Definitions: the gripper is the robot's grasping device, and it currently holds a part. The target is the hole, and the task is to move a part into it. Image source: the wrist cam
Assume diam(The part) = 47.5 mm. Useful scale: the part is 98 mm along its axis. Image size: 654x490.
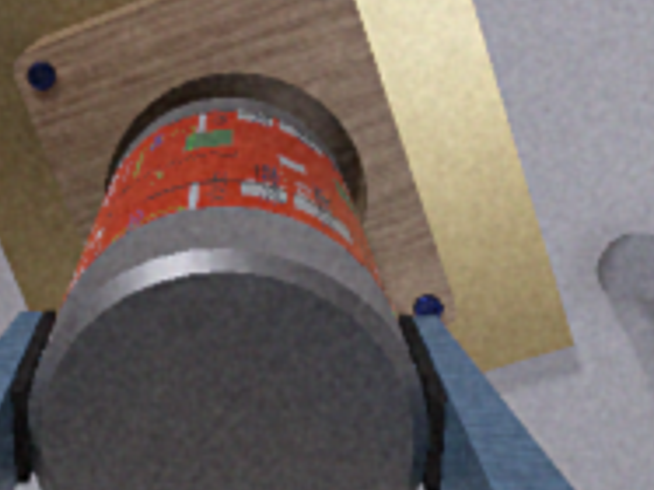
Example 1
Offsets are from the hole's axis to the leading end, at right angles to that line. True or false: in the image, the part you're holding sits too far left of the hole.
True

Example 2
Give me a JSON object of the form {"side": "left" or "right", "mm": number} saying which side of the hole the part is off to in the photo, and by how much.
{"side": "left", "mm": 1.5}
